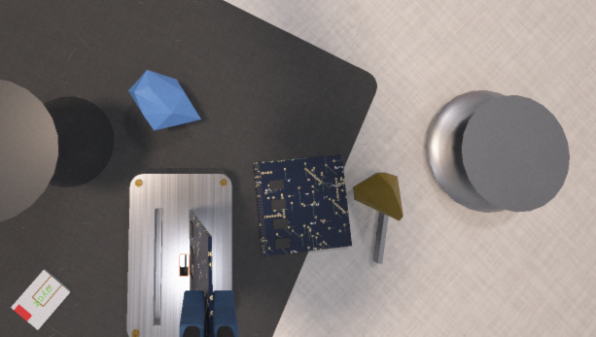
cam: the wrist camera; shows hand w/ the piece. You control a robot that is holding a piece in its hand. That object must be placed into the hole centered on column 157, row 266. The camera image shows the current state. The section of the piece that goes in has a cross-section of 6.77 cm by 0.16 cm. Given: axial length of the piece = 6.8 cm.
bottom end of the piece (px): (190, 267)
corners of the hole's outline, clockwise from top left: (155, 209), (161, 209), (159, 324), (153, 324)
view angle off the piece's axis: 19.6 degrees
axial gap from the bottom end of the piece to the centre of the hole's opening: 6 mm
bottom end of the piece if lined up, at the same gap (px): (156, 270)
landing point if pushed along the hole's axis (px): (190, 263)
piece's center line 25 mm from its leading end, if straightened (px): (190, 290)
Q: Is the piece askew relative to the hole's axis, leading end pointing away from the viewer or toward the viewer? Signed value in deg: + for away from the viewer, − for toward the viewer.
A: 7.1
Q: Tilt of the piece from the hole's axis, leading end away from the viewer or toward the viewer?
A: away
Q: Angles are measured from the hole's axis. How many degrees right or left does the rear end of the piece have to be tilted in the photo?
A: 5.6° left.
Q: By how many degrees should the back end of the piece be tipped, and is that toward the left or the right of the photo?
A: 5.6°, toward the left.
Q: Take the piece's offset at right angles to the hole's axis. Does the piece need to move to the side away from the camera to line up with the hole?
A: Yes
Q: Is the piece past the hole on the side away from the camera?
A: No
